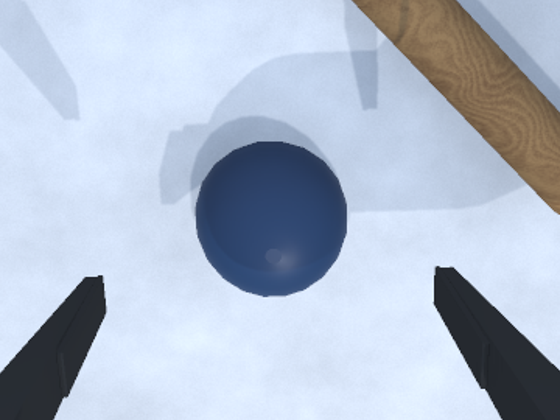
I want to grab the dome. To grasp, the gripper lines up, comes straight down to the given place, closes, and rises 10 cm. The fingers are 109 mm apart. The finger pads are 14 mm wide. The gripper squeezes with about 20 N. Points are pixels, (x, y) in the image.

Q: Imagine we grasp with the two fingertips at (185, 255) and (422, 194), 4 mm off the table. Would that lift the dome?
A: Yes.
